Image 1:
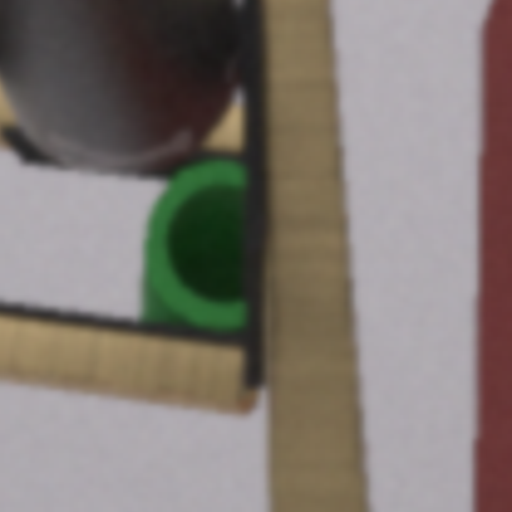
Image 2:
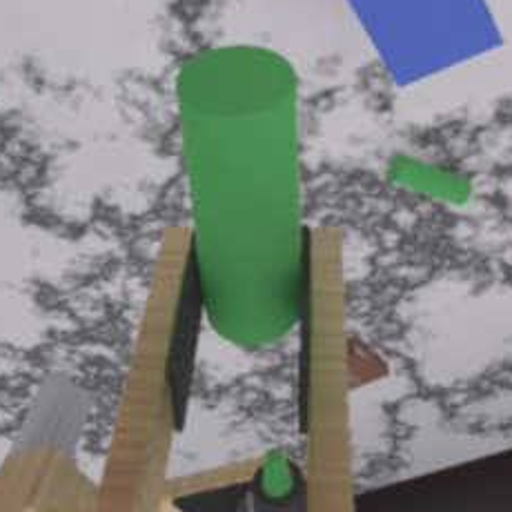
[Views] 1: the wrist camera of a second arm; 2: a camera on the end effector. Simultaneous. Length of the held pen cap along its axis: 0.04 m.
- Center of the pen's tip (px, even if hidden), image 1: (149, 133)
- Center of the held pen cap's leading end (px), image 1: (224, 242)
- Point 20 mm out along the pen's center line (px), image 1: (174, 212)
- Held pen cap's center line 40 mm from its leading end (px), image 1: (204, 314)
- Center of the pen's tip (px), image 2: (273, 455)
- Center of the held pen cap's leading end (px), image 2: (254, 305)
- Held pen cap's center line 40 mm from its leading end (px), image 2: (235, 81)
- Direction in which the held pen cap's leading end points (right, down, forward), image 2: [0.03, 0.83, 0.56]
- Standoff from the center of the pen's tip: 0.027 m
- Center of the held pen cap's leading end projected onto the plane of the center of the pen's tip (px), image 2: (274, 434)
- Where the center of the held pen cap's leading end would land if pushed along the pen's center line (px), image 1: (197, 140)
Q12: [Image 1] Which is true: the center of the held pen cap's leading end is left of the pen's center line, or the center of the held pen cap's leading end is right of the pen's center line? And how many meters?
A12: Right, 0.003 m
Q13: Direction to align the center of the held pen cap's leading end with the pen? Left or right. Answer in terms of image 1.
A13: Left
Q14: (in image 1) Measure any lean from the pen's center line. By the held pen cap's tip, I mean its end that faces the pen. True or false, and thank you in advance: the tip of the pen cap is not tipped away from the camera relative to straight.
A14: True
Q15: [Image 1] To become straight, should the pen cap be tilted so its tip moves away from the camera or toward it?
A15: It should be tilted so its tip moves away from the camera.
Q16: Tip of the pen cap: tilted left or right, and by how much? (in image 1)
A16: Right by 5°
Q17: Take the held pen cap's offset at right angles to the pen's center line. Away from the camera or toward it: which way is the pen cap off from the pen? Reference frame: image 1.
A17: toward
